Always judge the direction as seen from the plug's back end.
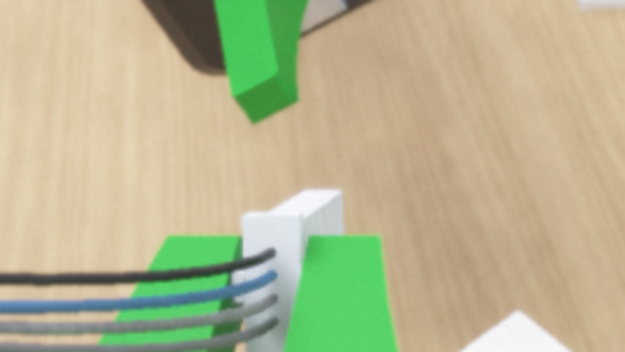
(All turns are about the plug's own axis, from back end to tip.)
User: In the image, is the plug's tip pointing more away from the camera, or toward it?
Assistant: Away

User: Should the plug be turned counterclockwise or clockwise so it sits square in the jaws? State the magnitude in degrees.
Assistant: Clockwise, 2°
